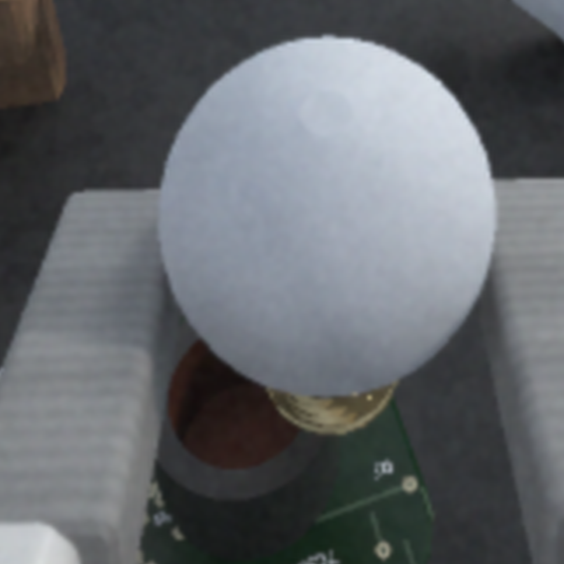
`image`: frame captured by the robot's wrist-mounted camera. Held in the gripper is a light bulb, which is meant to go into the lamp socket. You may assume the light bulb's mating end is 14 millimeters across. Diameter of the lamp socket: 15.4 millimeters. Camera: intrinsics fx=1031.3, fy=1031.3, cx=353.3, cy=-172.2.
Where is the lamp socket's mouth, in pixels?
x=240, y=391
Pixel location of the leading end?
x=330, y=362
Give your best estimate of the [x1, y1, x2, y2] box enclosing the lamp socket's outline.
[167, 321, 311, 469]
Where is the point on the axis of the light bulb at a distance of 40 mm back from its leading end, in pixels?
x=326, y=141
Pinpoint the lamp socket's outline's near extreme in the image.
x=244, y=468
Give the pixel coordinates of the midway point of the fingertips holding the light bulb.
x=328, y=226
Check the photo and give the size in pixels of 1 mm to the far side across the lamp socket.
9.5
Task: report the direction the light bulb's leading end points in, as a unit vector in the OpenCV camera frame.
[-0.01, 0.75, 0.66]
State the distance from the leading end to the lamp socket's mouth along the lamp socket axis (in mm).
9.1 mm
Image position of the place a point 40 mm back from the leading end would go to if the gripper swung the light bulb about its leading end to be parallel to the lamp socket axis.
x=322, y=99
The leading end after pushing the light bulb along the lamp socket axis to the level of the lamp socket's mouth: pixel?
x=331, y=406
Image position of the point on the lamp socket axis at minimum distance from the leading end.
x=234, y=347
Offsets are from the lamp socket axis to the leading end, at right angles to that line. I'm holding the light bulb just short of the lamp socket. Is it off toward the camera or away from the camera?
It's off toward the camera.
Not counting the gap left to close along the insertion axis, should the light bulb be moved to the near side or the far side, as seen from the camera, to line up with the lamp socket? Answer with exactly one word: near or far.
far
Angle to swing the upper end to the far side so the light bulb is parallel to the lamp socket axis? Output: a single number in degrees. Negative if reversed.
6
